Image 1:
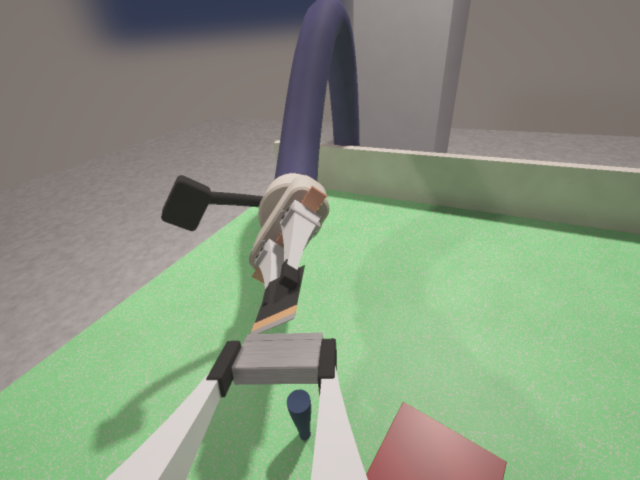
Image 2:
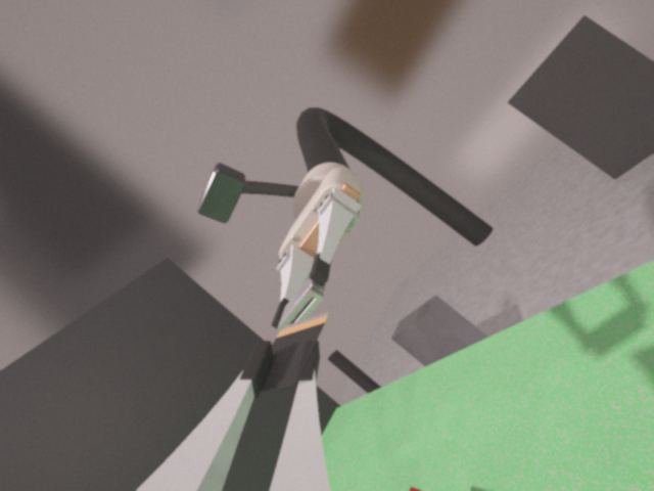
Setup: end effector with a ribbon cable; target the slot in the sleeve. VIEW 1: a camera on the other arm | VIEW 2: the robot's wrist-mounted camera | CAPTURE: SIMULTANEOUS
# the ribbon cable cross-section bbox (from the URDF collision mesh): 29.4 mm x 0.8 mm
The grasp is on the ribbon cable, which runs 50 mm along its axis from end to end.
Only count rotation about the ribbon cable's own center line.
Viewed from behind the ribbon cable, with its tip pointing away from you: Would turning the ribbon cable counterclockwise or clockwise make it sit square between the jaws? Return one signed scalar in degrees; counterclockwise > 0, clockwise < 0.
-24
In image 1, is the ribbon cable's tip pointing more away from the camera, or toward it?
toward
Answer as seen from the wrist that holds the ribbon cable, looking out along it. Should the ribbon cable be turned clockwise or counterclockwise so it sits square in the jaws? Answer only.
clockwise
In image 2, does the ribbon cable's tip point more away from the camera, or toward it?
away
